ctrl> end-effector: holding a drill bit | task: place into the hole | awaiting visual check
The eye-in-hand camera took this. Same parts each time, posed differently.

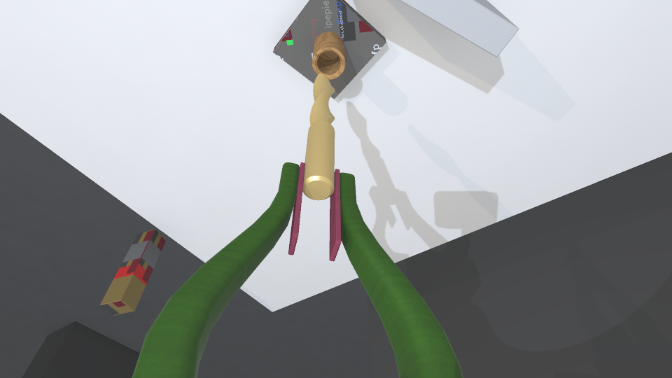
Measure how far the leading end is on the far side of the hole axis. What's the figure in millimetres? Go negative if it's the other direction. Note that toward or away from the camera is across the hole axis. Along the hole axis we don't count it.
+5.5
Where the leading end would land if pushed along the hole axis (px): [325, 72]

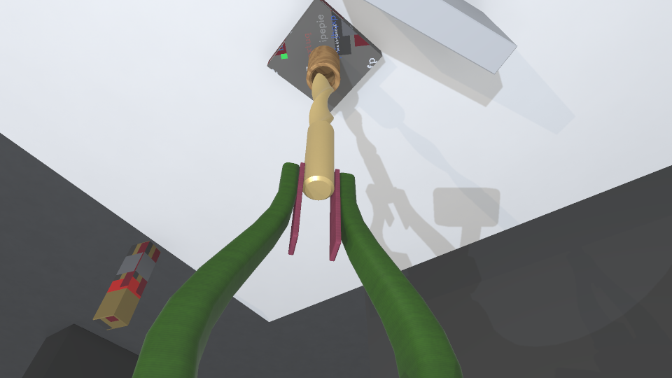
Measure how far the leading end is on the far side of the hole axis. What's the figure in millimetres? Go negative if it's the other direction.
0.0
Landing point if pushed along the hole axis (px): [323, 79]
